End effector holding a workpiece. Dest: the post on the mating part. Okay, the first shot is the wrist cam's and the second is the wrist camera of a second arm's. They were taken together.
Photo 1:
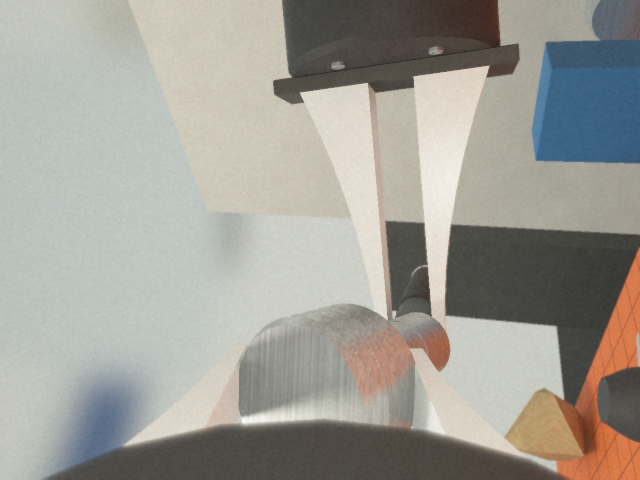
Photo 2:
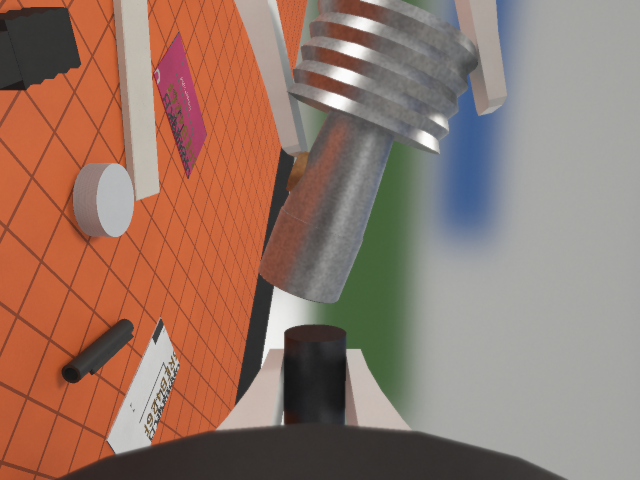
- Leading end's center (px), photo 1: (419, 344)
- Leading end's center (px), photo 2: (298, 284)
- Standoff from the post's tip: 0.0137 m

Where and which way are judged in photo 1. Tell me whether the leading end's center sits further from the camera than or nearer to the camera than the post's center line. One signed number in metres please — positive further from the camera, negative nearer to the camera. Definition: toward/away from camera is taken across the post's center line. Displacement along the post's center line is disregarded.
-0.0037

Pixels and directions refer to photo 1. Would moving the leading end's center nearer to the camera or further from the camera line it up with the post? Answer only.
Further

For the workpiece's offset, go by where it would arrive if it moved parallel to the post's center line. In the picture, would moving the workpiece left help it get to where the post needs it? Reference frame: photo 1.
Yes

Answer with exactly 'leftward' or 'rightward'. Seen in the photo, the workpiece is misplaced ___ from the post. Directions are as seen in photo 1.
rightward
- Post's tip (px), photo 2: (315, 332)
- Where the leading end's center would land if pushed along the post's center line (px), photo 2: (297, 335)
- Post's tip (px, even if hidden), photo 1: (409, 340)
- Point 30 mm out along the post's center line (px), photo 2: (316, 221)
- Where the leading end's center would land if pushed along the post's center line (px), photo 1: (421, 333)
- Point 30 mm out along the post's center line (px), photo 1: (401, 367)

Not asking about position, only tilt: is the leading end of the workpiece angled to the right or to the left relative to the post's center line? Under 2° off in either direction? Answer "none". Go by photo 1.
Right

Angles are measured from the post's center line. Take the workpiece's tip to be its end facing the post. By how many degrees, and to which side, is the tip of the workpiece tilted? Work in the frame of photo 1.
21.1° to the right
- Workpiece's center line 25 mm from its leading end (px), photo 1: (384, 361)
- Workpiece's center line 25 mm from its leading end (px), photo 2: (333, 195)
